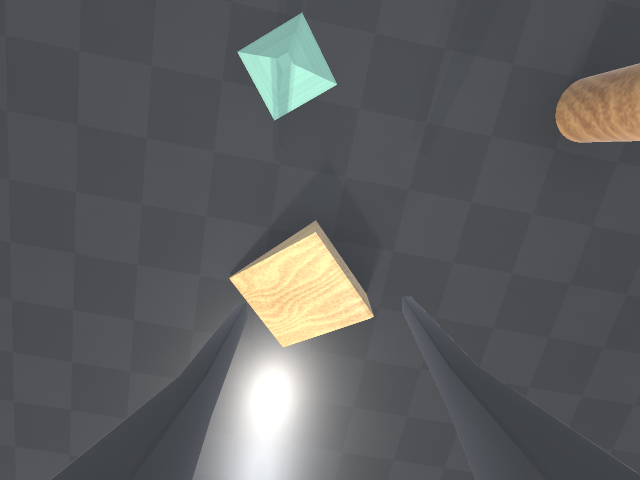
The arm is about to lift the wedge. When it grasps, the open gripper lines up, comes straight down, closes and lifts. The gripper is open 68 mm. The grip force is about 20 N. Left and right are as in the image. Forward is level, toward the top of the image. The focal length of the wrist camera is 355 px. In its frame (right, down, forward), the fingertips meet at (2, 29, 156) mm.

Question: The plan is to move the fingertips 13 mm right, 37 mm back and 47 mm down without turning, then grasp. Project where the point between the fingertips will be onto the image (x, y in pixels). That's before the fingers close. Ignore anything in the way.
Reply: (345, 330)

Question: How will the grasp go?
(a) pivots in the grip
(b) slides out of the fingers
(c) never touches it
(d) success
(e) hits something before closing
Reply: b
